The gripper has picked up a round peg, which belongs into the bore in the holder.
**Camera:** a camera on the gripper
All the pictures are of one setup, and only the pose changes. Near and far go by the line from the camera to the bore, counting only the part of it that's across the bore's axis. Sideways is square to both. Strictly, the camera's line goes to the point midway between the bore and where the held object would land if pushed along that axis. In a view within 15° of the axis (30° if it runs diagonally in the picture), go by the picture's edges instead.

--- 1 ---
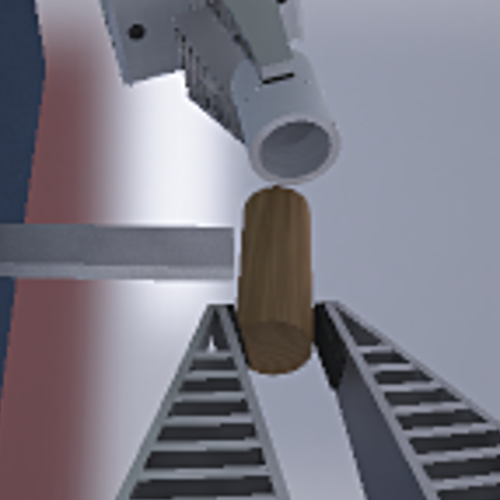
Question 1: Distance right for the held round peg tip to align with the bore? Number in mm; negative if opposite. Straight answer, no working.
7
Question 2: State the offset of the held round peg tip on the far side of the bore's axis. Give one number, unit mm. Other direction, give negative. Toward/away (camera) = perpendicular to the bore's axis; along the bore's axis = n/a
14
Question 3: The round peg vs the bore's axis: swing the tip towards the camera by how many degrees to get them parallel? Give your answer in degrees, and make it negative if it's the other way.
9
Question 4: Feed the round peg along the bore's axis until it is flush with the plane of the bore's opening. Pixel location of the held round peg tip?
(275, 207)
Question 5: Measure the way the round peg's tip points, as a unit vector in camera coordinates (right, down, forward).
[0.19, -0.62, 0.76]

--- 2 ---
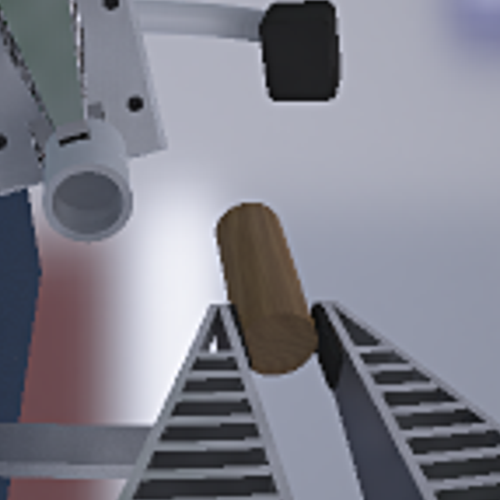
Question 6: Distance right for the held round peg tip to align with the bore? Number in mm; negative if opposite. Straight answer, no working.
-32
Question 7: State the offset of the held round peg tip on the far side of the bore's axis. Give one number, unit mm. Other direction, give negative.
14
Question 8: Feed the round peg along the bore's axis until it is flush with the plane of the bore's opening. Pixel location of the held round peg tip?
(246, 225)
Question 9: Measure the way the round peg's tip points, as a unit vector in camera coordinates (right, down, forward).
[0.03, -0.50, 0.87]

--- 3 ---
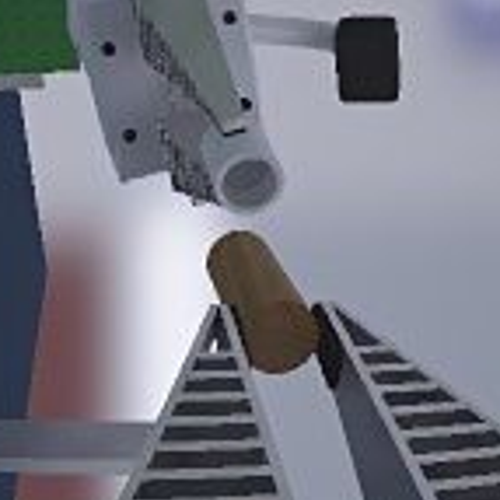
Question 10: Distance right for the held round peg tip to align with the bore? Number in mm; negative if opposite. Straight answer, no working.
9
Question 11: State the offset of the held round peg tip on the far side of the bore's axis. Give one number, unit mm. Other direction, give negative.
-7
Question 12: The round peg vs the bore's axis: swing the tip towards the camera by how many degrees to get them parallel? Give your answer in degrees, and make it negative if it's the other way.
12
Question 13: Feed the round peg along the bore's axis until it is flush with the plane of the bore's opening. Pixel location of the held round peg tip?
(210, 174)
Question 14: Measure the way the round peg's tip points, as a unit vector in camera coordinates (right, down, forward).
[-0.01, -0.29, 0.96]

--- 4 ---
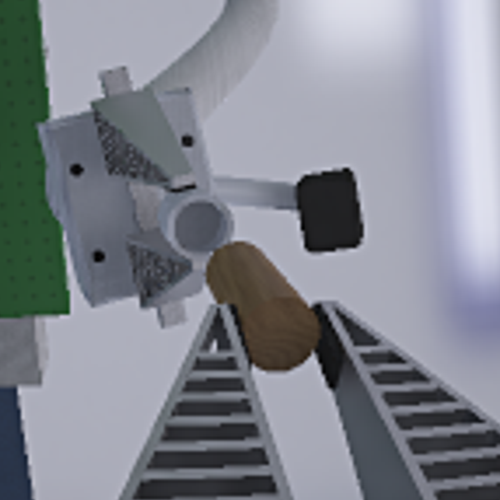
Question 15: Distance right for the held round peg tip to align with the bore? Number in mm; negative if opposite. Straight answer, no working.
0
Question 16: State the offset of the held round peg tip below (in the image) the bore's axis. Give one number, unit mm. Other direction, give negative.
2
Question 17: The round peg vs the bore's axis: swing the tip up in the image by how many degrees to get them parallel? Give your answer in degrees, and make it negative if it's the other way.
-4
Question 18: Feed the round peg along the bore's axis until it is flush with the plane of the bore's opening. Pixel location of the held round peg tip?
(199, 233)
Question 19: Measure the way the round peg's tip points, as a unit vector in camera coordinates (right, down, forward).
[-0.02, -0.21, 0.98]
